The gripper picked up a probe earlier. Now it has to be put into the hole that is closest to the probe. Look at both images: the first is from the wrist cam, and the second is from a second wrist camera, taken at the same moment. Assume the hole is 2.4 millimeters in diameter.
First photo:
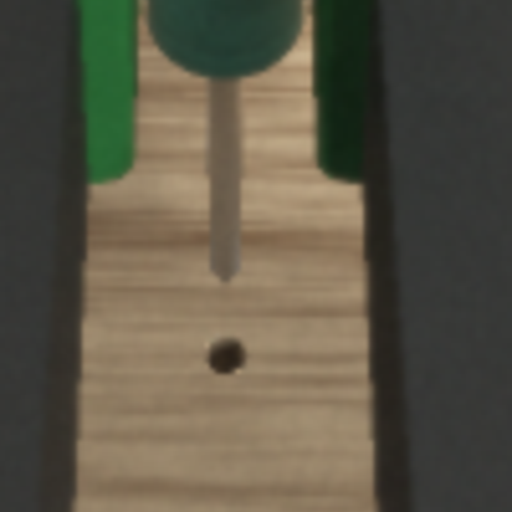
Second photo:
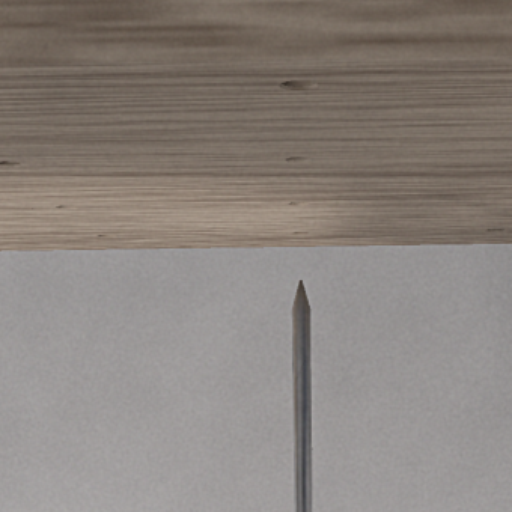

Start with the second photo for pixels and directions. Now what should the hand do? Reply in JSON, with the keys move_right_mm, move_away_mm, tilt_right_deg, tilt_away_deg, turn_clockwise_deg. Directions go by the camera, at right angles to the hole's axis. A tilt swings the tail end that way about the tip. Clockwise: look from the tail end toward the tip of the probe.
{"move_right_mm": 0.0, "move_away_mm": -0.2, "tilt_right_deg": 0, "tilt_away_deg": 0, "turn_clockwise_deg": 0}
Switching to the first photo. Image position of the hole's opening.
(225,354)
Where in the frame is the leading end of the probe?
(225,283)
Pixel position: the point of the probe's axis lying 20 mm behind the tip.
(225,135)
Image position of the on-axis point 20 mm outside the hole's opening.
(225,223)
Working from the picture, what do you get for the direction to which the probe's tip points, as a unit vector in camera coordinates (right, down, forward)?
[0.00, 0.50, 0.87]
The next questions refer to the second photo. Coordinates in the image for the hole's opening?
(299,159)
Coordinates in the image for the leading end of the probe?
(300,280)
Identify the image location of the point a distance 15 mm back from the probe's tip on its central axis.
(302,436)
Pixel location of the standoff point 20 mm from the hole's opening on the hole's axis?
(301,374)
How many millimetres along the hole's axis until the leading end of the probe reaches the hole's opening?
11.0 mm
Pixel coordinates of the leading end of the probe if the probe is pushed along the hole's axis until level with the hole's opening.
(299,160)
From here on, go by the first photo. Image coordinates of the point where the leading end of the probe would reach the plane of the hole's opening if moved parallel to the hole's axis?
(225,352)
